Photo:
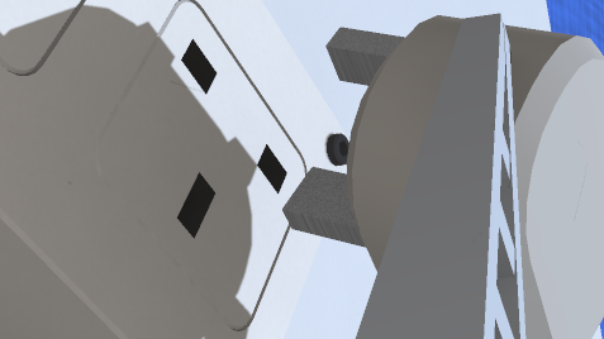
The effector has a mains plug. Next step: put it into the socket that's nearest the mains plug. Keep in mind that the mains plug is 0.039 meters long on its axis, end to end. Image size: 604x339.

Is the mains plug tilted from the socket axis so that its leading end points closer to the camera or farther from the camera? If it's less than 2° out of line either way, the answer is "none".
farther
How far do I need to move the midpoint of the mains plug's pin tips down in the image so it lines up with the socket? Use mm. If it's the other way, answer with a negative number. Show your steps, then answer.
Leading end at (326, 157), socket at (215, 166)
Gap along the axis ≈ 19.1 mm
Pushed straight in, it lands at (212, 171)
Its miss has a component of 4.7 px down in the image
Scale that way ≈ 6.9 px/mm
Offset = 4.7 / 6.9 = 0.7 mm
Answer: -0.7
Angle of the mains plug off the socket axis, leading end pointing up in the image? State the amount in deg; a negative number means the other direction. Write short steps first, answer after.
Leading end at (326, 157)
30 mm back along its center line: (520, 199)
If it were straight, that would be at (527, 133)
The difference has a component of 64.1 px down in the image
At about 7.75 px/mm, that's 64.1 / 7.75 = 8.3 mm
Its rear end leans asin(8.3 / 30) = 16° that way, so its leading end points up in the image
Answer: 16
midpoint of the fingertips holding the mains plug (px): (528, 186)
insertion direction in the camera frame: [-0.93, 0.10, 0.36]
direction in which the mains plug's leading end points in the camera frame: [-0.90, -0.19, 0.39]
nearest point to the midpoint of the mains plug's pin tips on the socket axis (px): (329, 152)
